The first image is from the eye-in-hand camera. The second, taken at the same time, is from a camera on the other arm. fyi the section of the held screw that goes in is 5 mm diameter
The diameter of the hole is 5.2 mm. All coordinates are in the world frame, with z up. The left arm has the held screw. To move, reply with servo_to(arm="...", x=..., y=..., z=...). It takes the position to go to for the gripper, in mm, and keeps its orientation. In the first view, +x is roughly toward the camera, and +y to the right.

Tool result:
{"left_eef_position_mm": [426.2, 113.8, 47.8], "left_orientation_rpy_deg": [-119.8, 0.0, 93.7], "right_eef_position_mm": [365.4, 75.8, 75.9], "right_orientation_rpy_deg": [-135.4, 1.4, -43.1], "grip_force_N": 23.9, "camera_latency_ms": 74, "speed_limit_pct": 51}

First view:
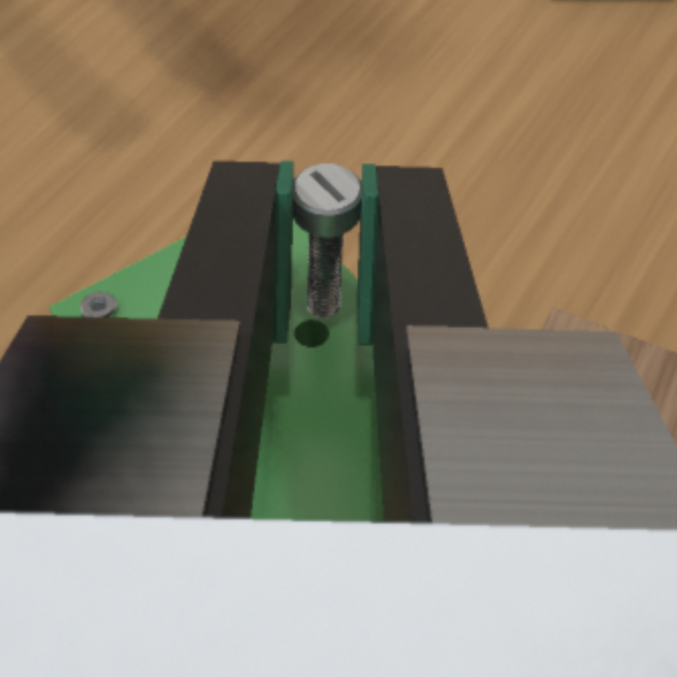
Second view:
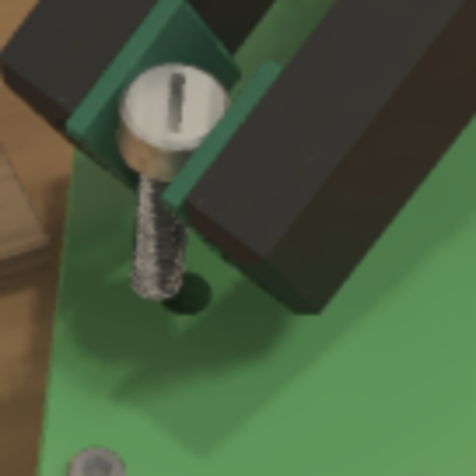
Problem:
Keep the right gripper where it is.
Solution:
servo_to(arm="right", x=365.4, y=75.8, z=75.9)

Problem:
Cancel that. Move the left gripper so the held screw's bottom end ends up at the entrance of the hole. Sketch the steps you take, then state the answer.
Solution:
Now at [426.2, 113.8, 47.8]
Move by [2.8, -1.5, -3.2]
x: 426.2 + 2.8 = 429.0
y: 113.8 - 1.5 = 112.3
z: 47.8 - 3.2 = 44.6
Answer: servo_to(arm="left", x=429.0, y=112.3, z=44.6)
